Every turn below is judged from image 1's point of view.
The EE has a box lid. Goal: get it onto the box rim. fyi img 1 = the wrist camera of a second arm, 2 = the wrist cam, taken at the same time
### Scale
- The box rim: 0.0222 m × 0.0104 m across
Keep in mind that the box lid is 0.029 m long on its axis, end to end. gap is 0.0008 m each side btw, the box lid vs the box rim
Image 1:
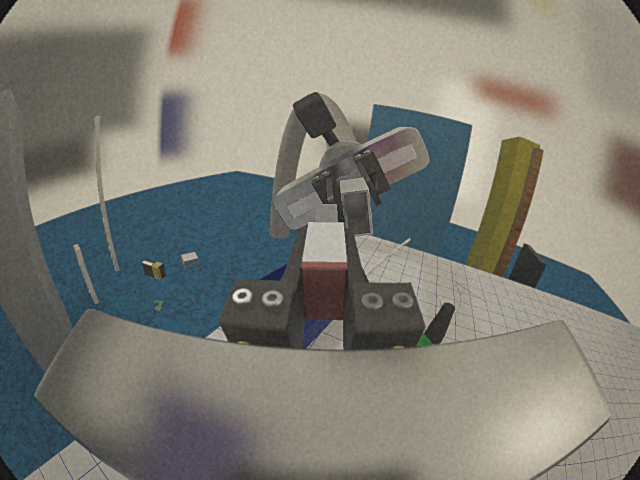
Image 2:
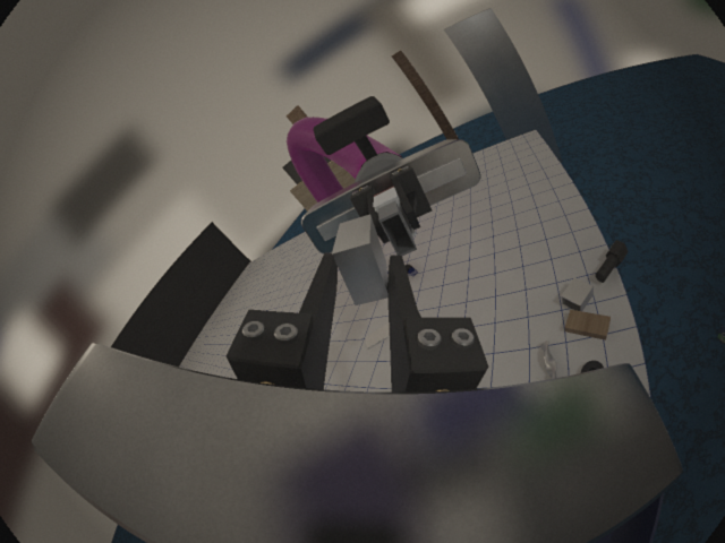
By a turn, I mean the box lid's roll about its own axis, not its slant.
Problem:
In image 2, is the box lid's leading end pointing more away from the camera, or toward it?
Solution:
Away
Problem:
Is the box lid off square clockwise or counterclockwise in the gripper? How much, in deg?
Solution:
Clockwise, 19.6°
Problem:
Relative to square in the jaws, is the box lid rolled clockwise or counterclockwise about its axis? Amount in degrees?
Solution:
Clockwise, 19.6°
